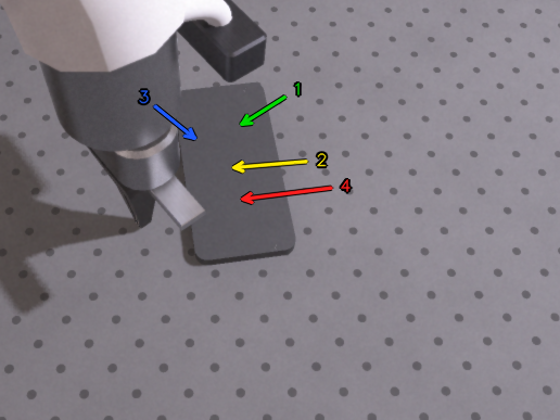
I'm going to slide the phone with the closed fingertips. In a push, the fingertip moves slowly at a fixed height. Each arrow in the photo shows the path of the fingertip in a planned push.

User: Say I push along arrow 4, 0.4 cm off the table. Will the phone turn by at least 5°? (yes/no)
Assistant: yes
